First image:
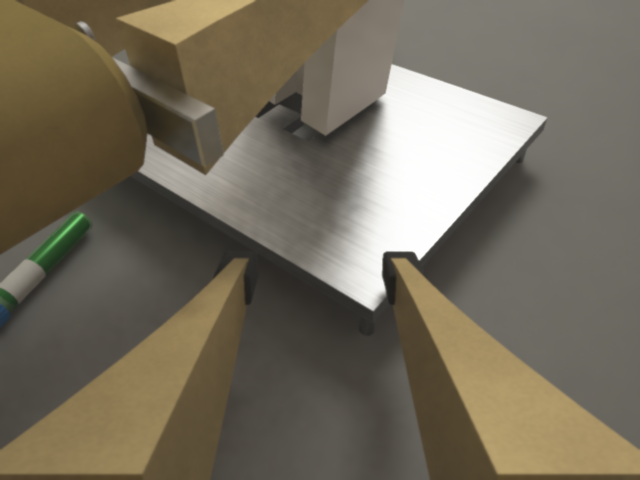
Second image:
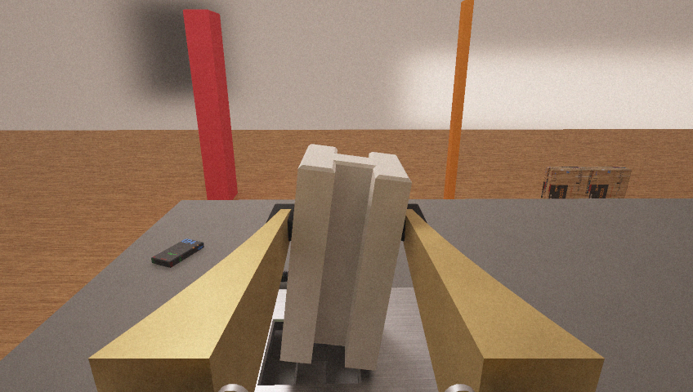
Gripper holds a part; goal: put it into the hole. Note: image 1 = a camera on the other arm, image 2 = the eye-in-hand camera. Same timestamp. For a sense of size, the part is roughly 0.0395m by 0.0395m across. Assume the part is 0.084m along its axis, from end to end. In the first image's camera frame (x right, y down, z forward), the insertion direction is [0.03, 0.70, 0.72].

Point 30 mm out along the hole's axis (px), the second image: x=310, y=291
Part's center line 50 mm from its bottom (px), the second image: x=343, y=237
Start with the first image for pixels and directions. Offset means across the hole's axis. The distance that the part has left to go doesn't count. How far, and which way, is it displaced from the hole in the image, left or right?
7.7 mm right
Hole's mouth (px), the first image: x=301, y=100
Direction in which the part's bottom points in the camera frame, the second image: [-0.13, 0.94, 0.32]
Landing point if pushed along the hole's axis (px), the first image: x=320, y=103
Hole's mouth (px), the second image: x=312, y=347
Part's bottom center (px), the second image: x=329, y=336
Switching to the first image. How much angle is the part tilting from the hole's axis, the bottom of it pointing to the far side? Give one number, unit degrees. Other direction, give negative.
4
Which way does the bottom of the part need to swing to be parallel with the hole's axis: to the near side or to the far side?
Near side
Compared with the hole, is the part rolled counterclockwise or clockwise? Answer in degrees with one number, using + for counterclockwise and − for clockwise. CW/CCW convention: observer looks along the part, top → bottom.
-2
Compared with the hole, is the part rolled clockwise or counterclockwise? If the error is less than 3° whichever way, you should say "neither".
neither
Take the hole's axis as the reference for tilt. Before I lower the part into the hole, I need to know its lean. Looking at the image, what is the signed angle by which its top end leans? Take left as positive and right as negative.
-6°
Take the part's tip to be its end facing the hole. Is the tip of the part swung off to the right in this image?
No.
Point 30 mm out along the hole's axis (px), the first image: x=297, y=32
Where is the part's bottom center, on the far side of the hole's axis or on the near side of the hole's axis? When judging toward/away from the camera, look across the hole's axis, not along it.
Near side
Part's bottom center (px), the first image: x=319, y=94
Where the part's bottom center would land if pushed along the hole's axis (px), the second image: x=329, y=343
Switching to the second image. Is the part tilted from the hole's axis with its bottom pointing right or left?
Left
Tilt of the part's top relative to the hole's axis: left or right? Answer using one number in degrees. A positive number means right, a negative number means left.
8
